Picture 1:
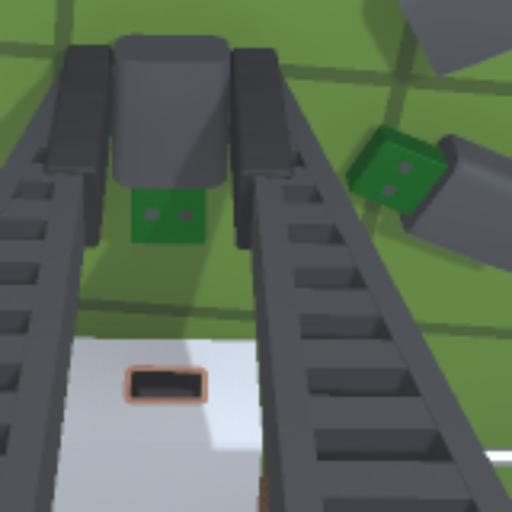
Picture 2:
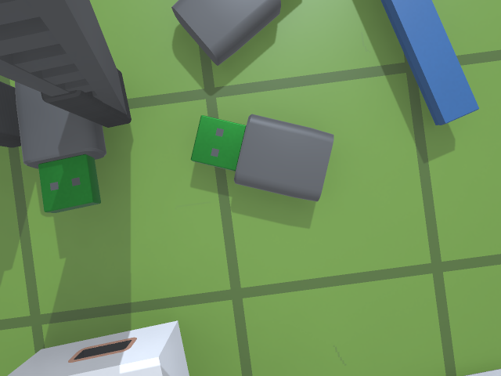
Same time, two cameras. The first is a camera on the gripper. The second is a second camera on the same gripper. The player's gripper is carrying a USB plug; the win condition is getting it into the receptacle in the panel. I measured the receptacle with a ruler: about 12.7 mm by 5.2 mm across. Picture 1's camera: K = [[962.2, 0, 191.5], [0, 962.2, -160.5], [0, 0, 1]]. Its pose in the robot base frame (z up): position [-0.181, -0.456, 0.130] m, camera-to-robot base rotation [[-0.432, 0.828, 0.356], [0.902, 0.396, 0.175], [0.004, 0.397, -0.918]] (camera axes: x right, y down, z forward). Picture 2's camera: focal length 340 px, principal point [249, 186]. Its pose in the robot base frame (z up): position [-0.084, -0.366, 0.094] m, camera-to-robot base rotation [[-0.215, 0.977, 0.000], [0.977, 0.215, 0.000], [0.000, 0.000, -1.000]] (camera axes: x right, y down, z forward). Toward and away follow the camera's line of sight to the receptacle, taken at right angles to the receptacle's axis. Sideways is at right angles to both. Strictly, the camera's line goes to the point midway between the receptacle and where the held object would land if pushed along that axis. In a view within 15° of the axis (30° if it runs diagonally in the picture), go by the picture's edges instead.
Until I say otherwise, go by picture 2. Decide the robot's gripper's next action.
Tilt the USB plug's rear end 3 deg left and 7 deg closer to the camera, pivoting on its tip. Then guide it straight in.
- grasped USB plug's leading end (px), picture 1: [168, 236]
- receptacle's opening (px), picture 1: [166, 385]
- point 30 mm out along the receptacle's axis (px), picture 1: [168, 259]
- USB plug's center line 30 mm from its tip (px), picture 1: [171, 71]
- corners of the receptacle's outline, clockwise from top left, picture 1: [131, 371], [201, 372], [201, 399], [129, 398]
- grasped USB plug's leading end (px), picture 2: [73, 207]
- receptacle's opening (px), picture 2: [103, 349]
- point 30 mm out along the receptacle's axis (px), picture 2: [78, 229]
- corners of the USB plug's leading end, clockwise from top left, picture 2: [43, 212], [93, 202], [101, 203], [54, 213]
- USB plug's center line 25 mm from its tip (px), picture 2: [59, 111]
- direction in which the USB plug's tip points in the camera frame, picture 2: [0.20, 0.97, -0.13]
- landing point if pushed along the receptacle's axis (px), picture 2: [103, 349]
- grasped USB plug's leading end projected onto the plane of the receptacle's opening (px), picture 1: [165, 385]

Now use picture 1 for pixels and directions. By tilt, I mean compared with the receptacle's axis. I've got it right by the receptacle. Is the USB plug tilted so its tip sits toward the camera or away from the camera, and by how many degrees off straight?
Tip toward the camera, 7°

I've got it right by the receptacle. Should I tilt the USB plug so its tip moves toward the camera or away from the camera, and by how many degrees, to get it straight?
Tip away from the camera, 7°
